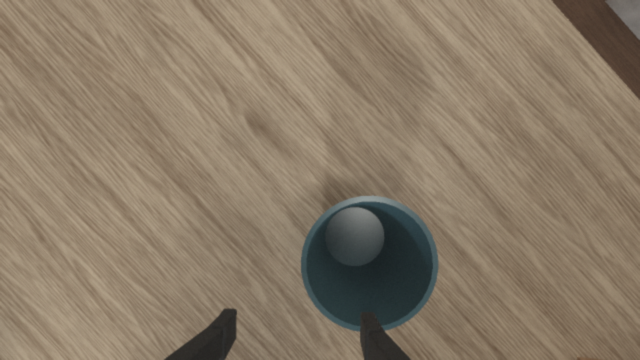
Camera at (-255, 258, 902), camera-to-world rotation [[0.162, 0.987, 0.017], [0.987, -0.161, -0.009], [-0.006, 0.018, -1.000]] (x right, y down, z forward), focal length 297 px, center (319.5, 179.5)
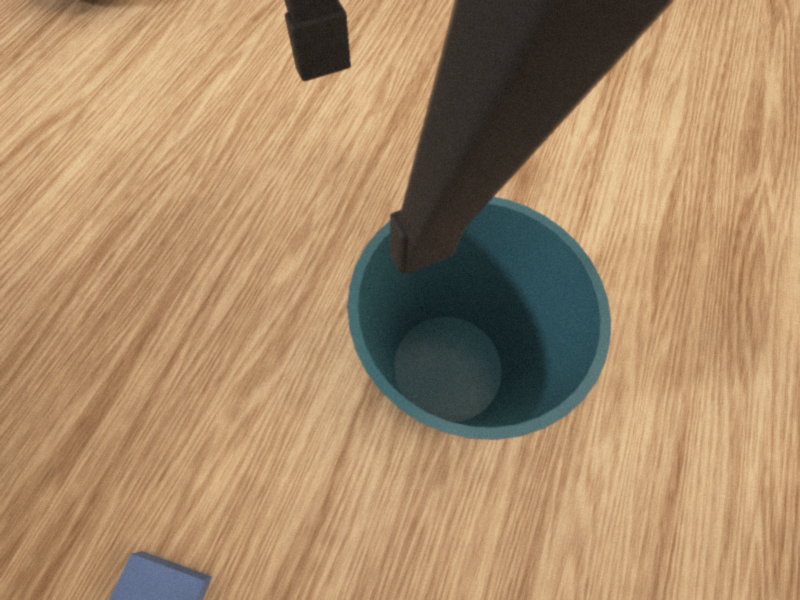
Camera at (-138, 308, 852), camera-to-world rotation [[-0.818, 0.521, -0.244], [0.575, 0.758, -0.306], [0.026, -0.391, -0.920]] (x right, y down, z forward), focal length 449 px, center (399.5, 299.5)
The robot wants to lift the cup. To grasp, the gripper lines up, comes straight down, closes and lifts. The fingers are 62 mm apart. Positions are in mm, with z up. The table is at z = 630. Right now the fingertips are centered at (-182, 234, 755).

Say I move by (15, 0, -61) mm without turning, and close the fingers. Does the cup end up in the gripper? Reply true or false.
false

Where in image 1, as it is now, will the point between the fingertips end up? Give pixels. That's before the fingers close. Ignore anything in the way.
(308, 302)

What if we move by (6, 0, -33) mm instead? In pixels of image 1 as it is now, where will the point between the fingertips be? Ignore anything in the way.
(304, 307)

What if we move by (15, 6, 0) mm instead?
(315, 353)

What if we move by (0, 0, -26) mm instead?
(301, 302)

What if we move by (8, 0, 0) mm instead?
(301, 341)
